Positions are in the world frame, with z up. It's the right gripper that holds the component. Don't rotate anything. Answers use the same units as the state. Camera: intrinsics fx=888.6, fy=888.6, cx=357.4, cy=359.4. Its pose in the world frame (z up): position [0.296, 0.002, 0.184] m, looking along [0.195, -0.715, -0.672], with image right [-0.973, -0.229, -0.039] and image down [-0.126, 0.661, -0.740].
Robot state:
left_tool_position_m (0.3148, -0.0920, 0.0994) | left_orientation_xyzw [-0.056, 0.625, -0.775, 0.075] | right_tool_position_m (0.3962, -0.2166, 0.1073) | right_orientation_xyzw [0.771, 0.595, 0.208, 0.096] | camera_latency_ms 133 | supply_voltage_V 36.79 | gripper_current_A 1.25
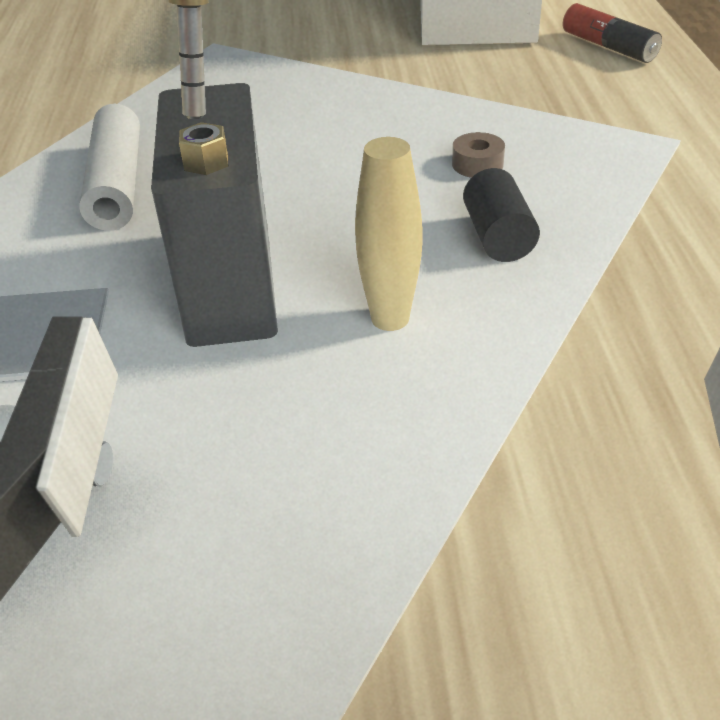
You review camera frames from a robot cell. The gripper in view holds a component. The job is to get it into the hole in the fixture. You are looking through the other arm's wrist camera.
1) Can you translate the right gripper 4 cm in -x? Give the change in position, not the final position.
(-0.0400, 0.0000, 0.0000)
